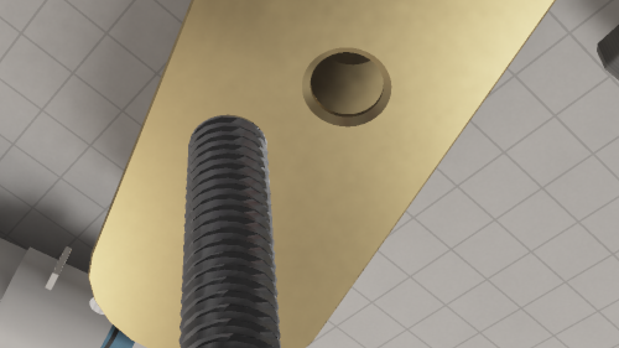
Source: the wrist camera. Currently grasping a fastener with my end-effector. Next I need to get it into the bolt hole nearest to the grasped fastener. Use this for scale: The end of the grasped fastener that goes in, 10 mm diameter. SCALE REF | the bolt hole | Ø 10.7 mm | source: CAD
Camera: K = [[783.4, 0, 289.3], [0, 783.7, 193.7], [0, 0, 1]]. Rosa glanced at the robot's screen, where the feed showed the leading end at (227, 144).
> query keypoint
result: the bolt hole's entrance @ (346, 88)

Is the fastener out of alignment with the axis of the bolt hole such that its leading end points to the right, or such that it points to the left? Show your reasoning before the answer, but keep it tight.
Leading end at (227, 144)
20 mm back along its center line: (229, 260)
If it were straight, that would be at (195, 247)
The difference has a component of 34.6 px to the right
At about 9.4 px/mm, that's 34.6 / 9.4 = 3.7 mm
Its back end leans asin(3.7 / 20) = 11° that way, so its leading end points to the left
=> left
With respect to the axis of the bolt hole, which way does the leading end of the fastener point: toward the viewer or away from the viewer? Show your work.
If it were straight, the fastener would be seen about 35° from end-on
It's seen about 38° from end-on
Its back end leans 38 - 35 = 3° away from the viewer, so its leading end points toward the viewer
=> toward
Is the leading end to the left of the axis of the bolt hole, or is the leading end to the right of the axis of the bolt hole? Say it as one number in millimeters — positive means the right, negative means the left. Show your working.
Leading end at (227, 144), bolt hole at (346, 88)
Gap along the axis ≈ 19.1 mm
Pushed straight in, it lands at (249, 72)
Its miss has a component of 97.8 px to the left
Scale that way ≈ 6.87 px/mm
Offset = 97.8 / 6.87 = 14.2 mm
=> -14.2
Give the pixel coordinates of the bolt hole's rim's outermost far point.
(338, 119)
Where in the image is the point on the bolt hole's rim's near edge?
(354, 55)
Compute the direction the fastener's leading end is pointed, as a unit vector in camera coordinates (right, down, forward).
[-0.07, -0.67, 0.74]
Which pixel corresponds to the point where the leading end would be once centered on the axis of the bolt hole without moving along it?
(339, 162)
